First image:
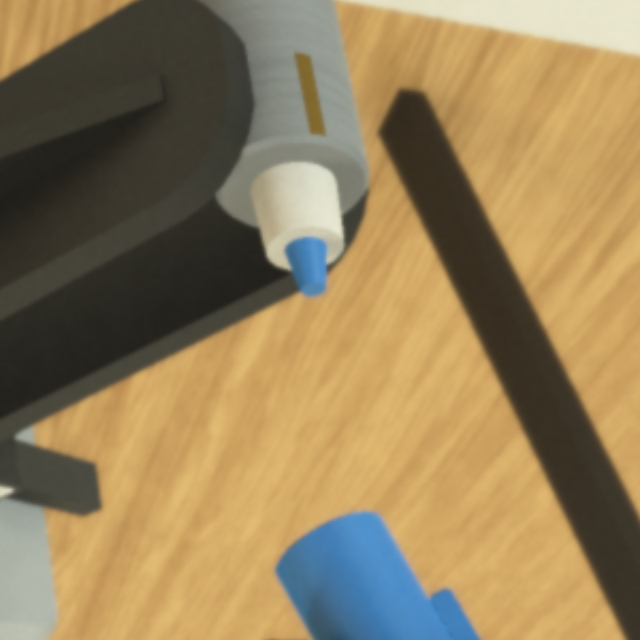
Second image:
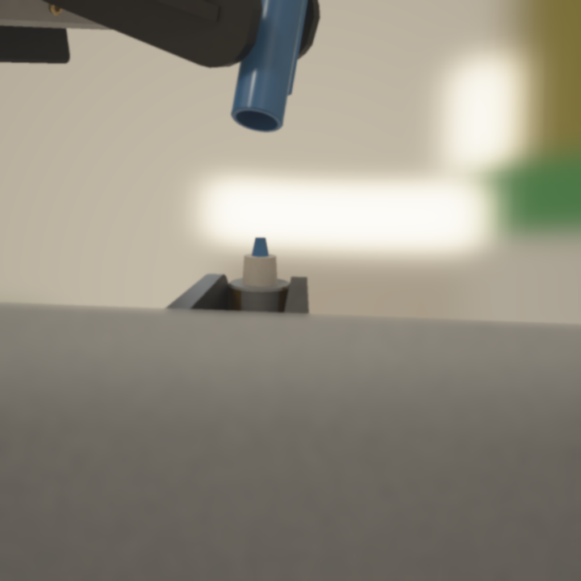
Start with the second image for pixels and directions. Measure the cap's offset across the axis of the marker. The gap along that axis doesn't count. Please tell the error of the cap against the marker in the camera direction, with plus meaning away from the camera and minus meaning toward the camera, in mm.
-3.6 mm
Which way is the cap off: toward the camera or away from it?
Toward the camera, 3.6 mm.
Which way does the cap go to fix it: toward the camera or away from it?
Away from the camera, 3.6 mm.
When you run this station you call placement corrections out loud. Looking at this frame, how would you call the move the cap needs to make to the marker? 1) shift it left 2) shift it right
2
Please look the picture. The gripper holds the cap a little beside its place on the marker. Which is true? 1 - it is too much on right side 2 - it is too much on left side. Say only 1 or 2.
2
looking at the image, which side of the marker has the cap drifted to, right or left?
left
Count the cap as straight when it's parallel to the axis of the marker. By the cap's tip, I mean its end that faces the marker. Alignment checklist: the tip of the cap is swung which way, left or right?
left
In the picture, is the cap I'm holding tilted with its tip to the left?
Yes
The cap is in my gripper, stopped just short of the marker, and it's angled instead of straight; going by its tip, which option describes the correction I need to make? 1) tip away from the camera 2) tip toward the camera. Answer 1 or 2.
1
